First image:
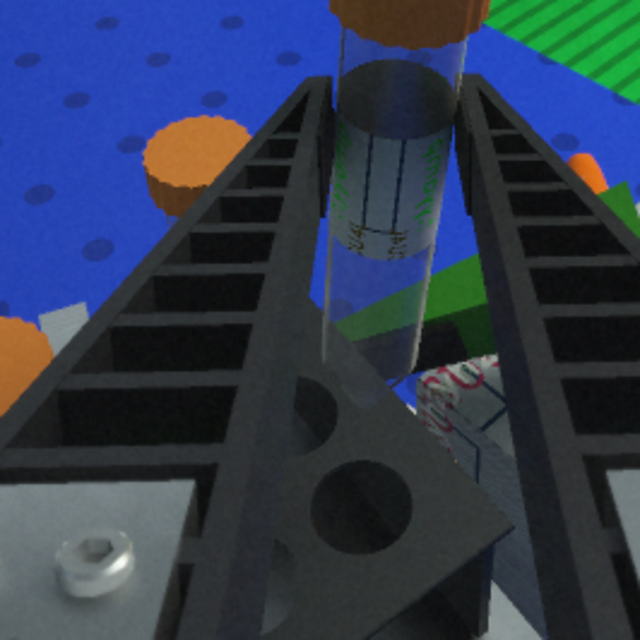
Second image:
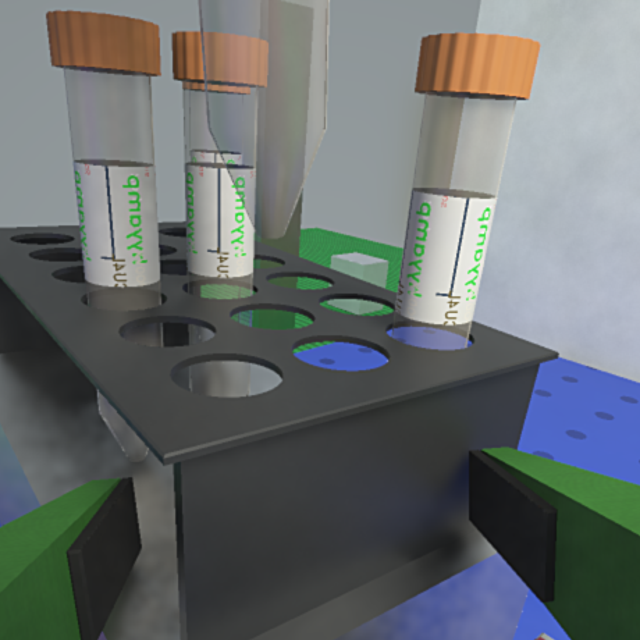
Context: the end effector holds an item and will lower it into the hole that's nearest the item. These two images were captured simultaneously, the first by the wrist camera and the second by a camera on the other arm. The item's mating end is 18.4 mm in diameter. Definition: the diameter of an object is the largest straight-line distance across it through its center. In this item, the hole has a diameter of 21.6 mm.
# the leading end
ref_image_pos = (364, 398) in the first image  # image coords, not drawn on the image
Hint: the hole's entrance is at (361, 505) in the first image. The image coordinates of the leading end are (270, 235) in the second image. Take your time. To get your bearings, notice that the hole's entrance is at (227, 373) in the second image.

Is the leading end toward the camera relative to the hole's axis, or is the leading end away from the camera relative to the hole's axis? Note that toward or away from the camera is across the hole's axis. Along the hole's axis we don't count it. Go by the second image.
Toward
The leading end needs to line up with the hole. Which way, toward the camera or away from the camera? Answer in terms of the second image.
Away
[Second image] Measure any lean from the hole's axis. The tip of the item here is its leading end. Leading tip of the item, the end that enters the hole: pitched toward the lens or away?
Away
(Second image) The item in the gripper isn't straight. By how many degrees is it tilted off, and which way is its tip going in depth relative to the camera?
5°, tip away from the camera
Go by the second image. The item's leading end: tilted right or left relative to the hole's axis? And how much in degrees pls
Right, 4°
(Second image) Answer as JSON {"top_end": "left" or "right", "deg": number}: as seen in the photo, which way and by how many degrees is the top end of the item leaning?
{"top_end": "left", "deg": 4}
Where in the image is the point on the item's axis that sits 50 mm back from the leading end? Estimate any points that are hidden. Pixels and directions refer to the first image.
(382, 233)
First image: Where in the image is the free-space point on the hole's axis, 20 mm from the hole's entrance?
(358, 449)
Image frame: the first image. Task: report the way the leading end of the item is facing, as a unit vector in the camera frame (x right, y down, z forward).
[-0.09, 0.76, 0.65]
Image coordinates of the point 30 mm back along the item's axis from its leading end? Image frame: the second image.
(264, 22)
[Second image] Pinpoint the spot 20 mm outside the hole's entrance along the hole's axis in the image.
(228, 269)
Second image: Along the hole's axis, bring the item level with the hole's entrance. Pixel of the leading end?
(265, 378)
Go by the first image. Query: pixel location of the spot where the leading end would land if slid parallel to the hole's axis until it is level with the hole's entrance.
(367, 474)
